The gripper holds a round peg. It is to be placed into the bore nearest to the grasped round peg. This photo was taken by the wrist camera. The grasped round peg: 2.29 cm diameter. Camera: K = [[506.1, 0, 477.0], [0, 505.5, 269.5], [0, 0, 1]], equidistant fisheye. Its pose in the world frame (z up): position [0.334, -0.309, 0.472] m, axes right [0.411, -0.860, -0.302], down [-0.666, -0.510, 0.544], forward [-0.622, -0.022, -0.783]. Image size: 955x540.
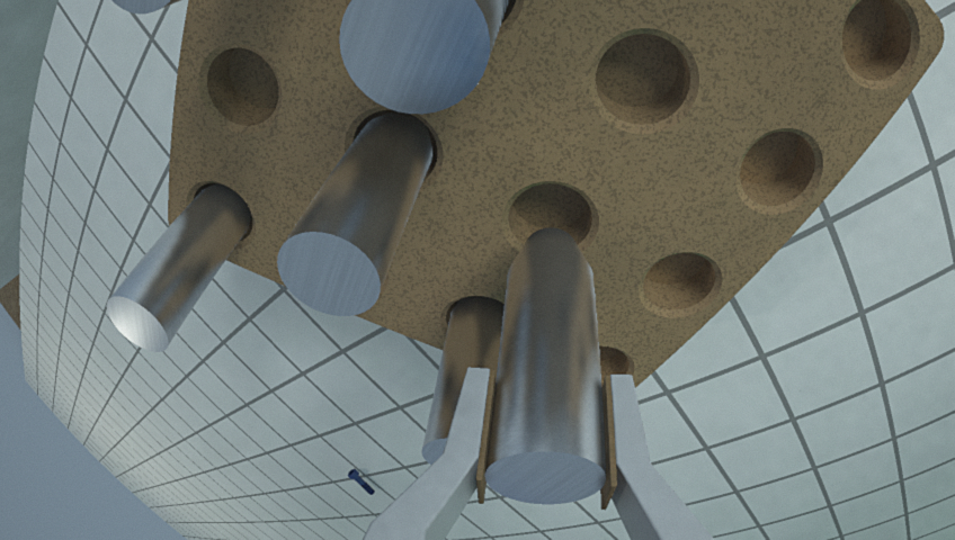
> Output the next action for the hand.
It's lined up and straight, so slide it straight in.

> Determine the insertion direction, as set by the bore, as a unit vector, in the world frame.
[0.00, 0.21, -0.98]

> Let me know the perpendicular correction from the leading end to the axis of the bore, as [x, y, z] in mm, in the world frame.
[-0.2, -0.1, 0.0]

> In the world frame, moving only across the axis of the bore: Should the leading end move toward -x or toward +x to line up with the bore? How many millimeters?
0.2 mm -x

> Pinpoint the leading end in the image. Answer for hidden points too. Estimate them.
(550, 248)

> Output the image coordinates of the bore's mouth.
(550, 223)

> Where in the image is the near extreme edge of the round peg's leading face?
(550, 227)

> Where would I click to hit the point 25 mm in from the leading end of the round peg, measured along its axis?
(550, 310)

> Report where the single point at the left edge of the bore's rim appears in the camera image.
(508, 223)

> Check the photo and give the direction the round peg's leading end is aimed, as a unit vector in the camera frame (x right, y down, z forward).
[0.11, -0.64, 0.76]

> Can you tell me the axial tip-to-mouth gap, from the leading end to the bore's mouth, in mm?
13.0

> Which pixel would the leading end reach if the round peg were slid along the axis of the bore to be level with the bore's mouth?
(550, 223)

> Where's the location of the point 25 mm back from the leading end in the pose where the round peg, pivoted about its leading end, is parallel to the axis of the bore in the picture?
(550, 310)

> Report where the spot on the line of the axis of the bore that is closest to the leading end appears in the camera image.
(550, 249)
